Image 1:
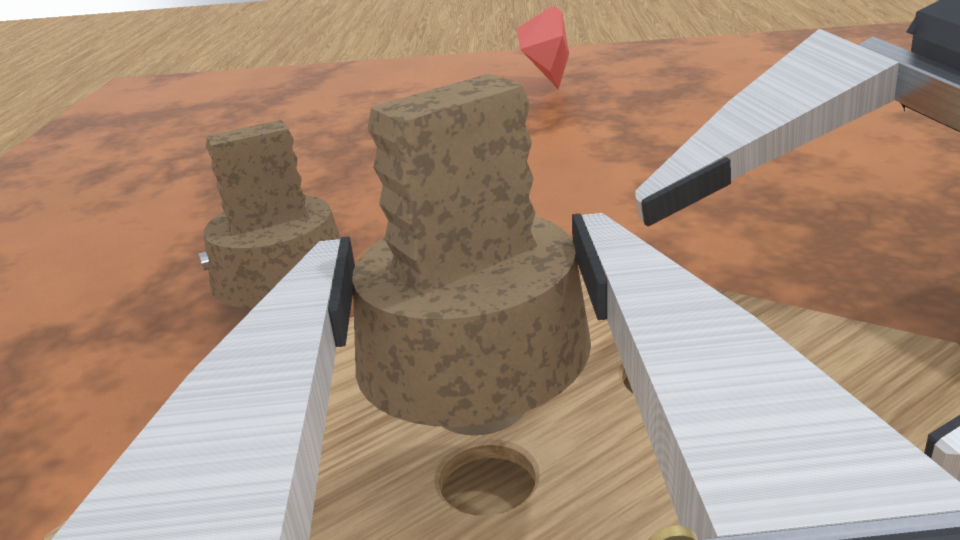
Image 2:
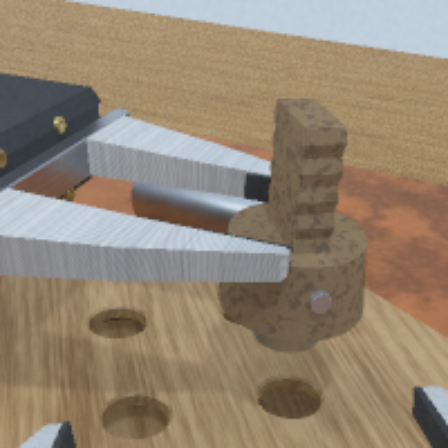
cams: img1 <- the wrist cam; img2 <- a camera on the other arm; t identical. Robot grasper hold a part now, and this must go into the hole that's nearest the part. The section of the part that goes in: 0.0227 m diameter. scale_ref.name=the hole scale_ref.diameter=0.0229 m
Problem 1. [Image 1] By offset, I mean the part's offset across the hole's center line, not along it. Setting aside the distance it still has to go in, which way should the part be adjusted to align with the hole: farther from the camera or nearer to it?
Farther

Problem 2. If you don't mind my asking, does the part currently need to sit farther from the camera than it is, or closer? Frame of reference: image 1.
farther
